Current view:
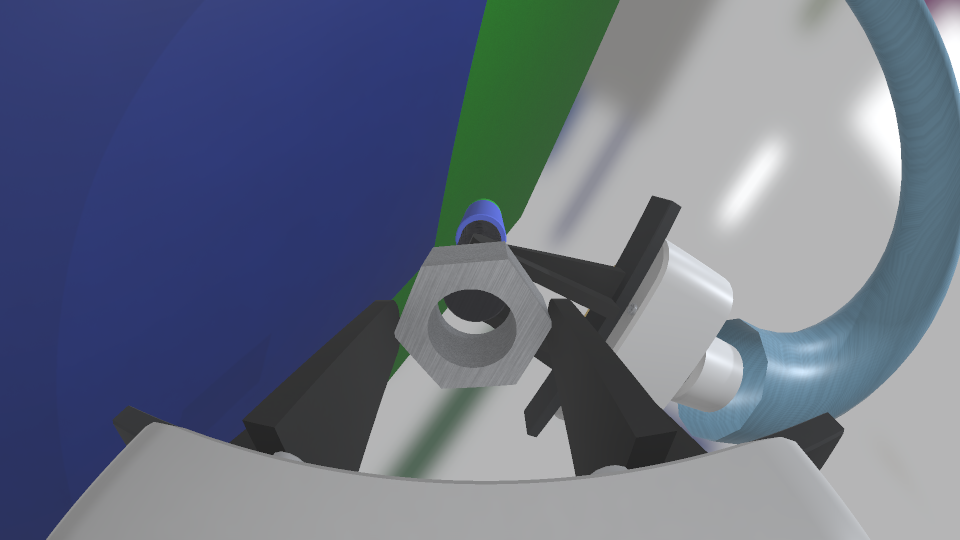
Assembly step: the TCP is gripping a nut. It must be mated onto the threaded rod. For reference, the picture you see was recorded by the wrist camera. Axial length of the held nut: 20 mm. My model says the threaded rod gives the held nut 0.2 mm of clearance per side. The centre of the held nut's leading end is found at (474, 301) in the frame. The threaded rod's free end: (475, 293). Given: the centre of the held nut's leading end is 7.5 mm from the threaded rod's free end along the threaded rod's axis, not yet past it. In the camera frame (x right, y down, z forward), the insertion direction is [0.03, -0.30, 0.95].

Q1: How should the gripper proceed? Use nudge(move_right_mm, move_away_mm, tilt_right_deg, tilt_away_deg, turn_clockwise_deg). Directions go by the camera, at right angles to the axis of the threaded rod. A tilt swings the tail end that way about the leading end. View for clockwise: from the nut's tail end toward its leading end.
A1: nudge(0.0, 0.1, 0, 0, 0)
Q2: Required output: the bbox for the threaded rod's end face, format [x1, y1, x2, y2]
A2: [444, 262, 506, 321]
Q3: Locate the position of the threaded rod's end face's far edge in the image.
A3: (472, 321)
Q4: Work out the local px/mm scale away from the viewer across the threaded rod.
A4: 2.7
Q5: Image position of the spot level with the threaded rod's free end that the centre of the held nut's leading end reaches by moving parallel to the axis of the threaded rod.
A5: (475, 292)
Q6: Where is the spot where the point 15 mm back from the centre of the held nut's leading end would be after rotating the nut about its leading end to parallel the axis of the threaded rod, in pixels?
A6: (472, 321)
